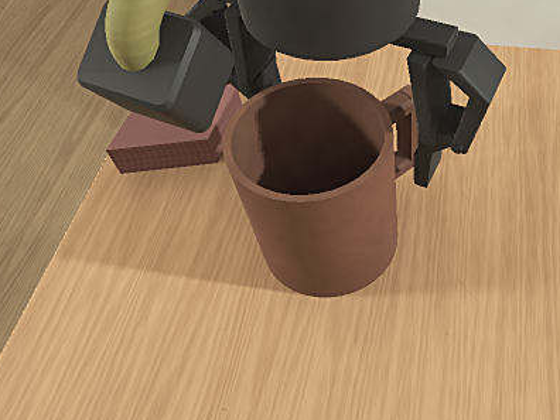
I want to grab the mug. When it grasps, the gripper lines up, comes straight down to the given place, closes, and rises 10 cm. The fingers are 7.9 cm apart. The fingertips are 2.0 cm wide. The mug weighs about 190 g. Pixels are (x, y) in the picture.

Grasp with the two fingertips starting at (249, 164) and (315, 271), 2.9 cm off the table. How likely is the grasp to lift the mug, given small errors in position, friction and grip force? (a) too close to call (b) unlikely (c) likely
a
